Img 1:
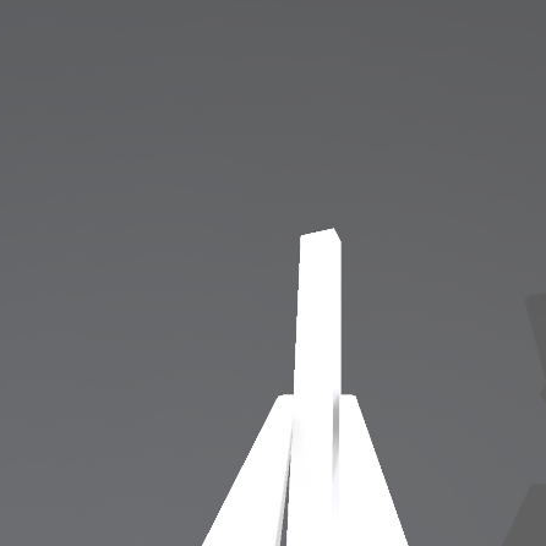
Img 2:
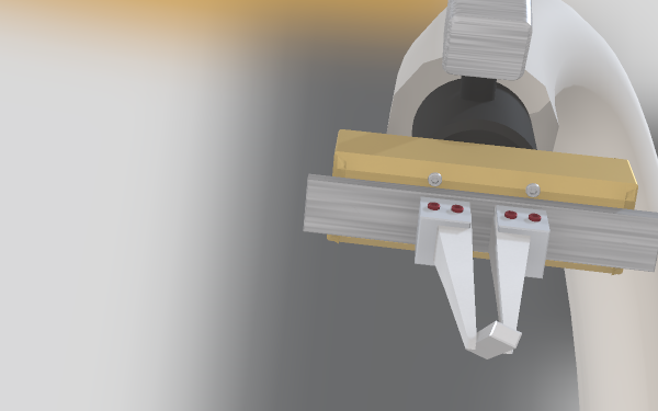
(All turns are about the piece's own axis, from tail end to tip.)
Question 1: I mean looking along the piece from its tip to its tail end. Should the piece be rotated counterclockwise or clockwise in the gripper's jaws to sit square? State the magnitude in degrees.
19 degrees counterclockwise
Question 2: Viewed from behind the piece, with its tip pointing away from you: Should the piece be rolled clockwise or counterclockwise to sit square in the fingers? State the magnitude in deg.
19 degrees clockwise
